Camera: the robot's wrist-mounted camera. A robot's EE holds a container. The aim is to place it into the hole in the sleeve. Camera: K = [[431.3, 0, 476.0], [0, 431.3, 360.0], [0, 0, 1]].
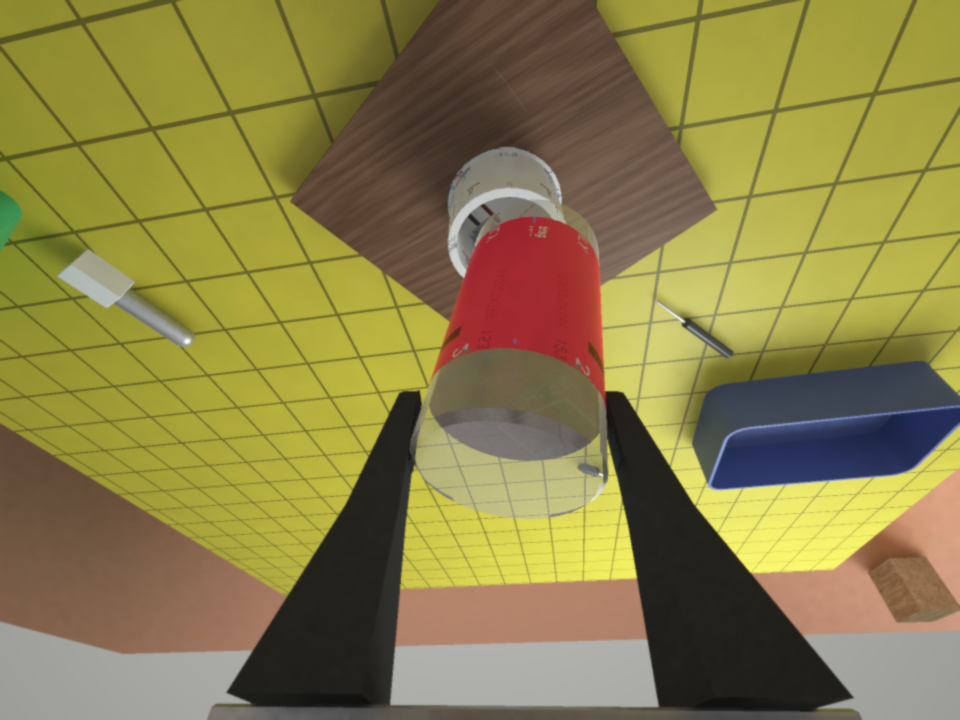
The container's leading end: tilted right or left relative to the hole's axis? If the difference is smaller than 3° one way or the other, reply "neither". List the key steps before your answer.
Leading end at (535, 255)
50 mm back along its center line: (523, 341)
If it were straight, that would be at (549, 343)
The difference has a component of 25.4 px left
At about 3.18 px/mm, that's 25.4 / 3.18 = 8.0 mm
Its tail end leans asin(8.0 / 50) = 9° that way, so its leading end points right
Answer: right
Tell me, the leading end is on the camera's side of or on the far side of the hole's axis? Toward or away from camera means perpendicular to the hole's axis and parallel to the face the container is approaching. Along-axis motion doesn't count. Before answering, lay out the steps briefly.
Leading end at (535, 255), hole at (507, 245)
Gap along the axis ≈ 42.3 mm
Pushed straight in, it lands at (527, 205)
Its miss has a component of 37.2 px towards the camera
Scale that way ≈ 1.88 px/mm
Offset = 37.2 / 1.88 = 19.8 mm
Answer: camera's side
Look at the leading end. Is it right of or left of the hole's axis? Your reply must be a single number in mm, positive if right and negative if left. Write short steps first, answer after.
Leading end at (535, 255), hole at (507, 245)
Gap along the axis ≈ 42.3 mm
Pushed straight in, it lands at (527, 205)
Its miss has a component of 24.7 px right
Scale that way ≈ 2.09 px/mm
Offset = 24.7 / 2.09 = 11.8 mm
Answer: +11.8
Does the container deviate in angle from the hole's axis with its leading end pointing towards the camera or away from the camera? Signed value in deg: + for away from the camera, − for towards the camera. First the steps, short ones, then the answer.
If it were straight, the container would be seen about 33° from end-on
It's seen about 32° from end-on
Its tail end leans 33 - 32 = 1° towards the camera, so its leading end points away from the camera
Answer: +1
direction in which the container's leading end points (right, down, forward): [0.17, -0.71, 0.68]
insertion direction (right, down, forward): [0.01, -0.72, 0.69]
